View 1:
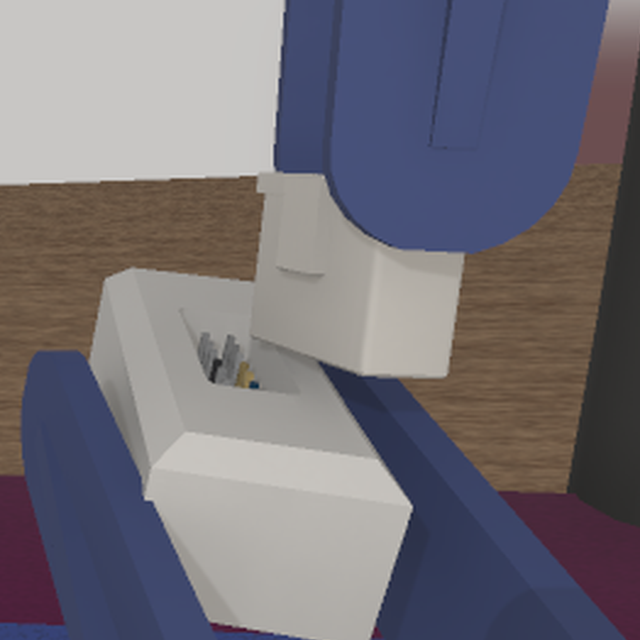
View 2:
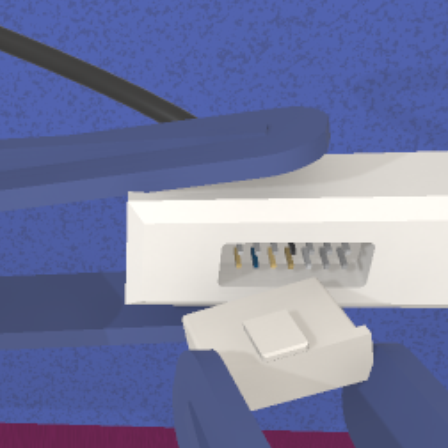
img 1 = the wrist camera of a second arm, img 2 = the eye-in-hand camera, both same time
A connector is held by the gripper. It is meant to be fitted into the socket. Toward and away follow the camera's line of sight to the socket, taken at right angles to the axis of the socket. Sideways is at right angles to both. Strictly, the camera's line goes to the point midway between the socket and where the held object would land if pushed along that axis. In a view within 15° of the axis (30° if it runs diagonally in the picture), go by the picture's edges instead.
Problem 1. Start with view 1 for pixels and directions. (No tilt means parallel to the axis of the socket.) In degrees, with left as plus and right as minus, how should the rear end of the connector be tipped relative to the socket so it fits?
-7°

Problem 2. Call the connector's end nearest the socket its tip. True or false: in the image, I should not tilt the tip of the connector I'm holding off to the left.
False

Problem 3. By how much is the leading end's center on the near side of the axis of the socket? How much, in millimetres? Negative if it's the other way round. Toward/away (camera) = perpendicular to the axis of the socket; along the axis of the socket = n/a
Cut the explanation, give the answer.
3

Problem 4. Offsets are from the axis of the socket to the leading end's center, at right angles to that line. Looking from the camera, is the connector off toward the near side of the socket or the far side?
Near side

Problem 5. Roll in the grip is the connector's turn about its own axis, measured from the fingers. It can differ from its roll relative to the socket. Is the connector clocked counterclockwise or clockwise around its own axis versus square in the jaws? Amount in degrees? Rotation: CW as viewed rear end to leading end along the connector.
18° counterclockwise

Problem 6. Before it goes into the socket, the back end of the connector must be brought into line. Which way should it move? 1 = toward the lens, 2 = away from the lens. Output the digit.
1

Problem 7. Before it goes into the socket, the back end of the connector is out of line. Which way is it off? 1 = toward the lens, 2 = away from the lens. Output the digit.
2

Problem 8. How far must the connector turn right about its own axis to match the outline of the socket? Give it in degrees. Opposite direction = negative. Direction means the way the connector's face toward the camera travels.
-13
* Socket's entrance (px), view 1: (234, 347)
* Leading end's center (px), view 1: (338, 356)
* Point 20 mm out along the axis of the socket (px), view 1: (283, 146)
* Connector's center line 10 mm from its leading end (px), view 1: (352, 247)
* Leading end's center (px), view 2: (251, 314)
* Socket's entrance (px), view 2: (293, 265)
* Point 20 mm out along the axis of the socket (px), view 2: (314, 350)
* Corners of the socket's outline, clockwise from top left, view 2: (222, 243), (376, 242), (365, 287), (217, 286)
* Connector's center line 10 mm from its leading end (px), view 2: (273, 351)
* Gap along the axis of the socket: 2 mm
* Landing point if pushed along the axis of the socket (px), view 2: (249, 305)
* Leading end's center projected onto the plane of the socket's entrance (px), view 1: (331, 379)

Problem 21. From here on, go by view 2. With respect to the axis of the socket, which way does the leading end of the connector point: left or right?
Left

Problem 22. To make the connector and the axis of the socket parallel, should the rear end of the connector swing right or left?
Left

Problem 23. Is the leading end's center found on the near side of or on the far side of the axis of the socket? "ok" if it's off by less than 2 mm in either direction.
Far side

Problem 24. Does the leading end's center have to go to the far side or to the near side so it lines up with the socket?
Near side
